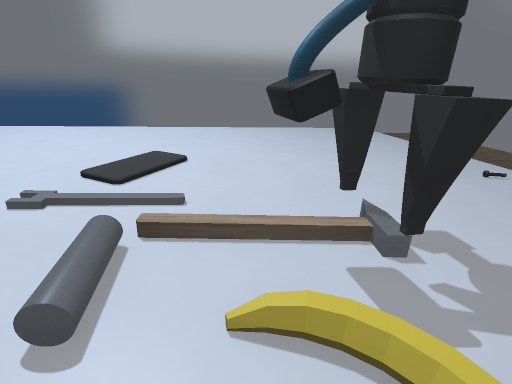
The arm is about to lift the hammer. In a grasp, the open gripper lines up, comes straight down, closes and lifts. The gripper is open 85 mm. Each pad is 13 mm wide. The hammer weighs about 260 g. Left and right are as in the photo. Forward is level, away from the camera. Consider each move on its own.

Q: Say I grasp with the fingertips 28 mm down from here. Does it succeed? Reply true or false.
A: true

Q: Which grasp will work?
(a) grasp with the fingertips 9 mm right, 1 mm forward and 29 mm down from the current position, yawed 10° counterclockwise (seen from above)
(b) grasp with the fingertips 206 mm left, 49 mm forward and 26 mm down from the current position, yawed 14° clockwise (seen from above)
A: (a)

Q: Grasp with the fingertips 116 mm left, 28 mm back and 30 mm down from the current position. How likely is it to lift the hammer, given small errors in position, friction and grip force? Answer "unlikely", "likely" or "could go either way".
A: unlikely

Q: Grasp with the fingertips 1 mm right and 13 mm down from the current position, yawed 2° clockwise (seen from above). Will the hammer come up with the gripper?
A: No.

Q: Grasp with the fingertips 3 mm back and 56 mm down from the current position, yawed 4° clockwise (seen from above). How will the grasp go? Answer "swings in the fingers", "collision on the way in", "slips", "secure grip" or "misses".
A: collision on the way in

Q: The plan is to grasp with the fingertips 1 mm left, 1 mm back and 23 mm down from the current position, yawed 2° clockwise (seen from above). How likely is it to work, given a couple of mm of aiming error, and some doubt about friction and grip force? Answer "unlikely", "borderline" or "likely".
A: likely

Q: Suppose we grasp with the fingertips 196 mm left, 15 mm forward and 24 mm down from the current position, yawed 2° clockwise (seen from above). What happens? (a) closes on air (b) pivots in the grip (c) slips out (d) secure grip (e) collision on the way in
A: b
